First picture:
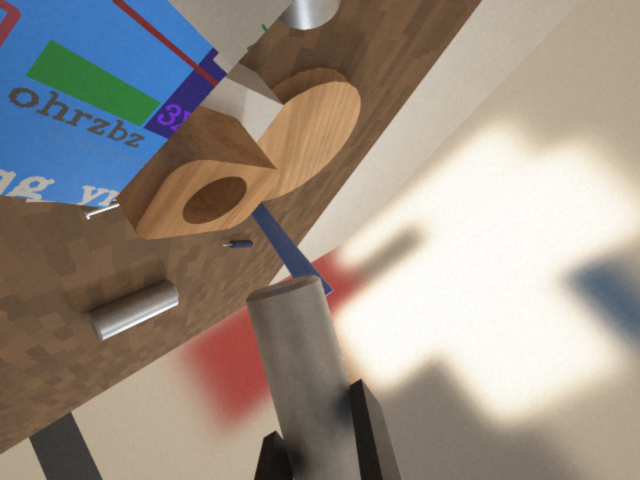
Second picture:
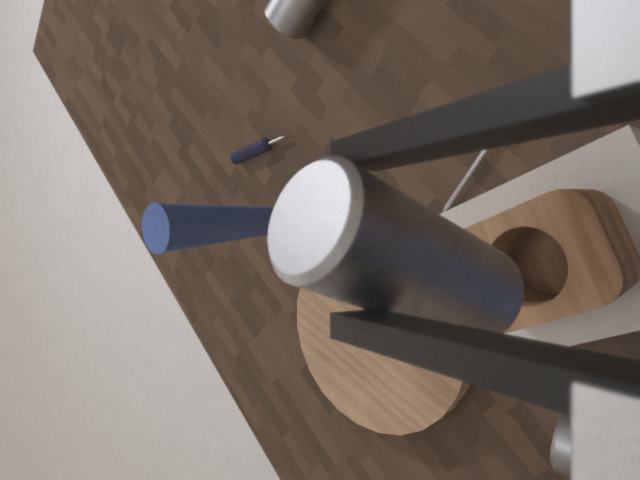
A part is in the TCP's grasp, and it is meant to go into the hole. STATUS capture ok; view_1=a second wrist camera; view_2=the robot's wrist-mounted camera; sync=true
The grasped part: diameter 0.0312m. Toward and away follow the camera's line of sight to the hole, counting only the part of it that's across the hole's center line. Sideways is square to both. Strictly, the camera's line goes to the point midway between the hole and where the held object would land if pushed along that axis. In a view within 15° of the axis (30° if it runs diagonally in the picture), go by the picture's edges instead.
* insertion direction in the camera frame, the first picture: [-0.60, -0.77, 0.21]
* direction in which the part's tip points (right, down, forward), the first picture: [-0.28, -0.96, 0.04]
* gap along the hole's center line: 48.6 mm
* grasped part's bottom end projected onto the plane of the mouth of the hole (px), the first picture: (219, 195)
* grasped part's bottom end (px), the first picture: (282, 284)
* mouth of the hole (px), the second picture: (524, 266)
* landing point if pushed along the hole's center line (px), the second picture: (532, 275)
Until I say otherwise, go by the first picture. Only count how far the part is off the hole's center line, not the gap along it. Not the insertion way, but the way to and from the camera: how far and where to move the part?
3.6 mm farther from the camera
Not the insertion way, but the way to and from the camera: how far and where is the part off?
3.6 mm too close to the camera
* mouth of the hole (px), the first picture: (216, 201)
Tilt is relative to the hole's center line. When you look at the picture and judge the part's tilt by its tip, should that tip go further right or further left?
The tip should go further left.
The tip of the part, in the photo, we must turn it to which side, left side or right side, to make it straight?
left
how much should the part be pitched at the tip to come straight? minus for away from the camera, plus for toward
-14°
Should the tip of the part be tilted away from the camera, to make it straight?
Yes
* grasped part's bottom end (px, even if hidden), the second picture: (479, 295)
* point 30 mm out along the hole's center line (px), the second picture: (494, 277)
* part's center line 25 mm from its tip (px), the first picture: (298, 344)
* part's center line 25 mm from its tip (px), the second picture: (434, 275)
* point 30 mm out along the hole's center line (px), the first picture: (253, 253)
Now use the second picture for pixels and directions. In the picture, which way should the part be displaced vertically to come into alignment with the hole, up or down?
Up
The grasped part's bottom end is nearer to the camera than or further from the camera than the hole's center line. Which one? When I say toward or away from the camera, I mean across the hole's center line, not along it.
nearer
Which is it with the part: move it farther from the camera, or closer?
Move it farther from the camera, 1.3 mm.
